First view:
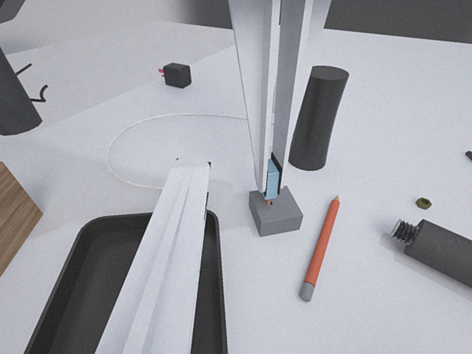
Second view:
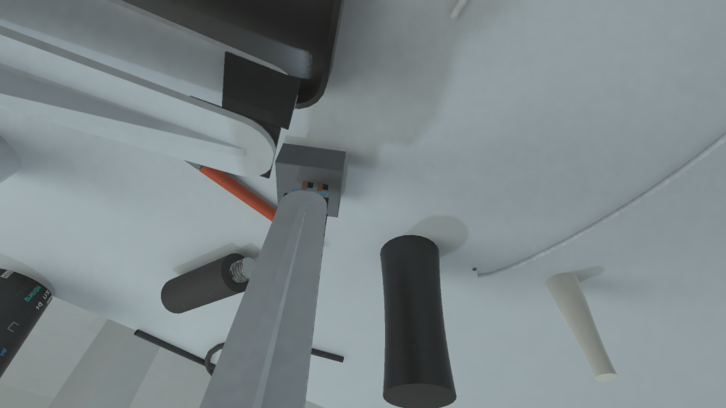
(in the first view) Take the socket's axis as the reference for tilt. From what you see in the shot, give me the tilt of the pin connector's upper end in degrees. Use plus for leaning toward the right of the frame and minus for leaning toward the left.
-2°
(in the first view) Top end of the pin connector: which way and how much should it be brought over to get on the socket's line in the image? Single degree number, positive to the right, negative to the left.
2°
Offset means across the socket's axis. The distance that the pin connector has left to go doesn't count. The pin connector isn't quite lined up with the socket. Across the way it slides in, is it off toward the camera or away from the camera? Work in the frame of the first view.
toward
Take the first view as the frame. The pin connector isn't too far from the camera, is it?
No, it isn't.
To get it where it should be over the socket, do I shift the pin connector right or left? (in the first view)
right
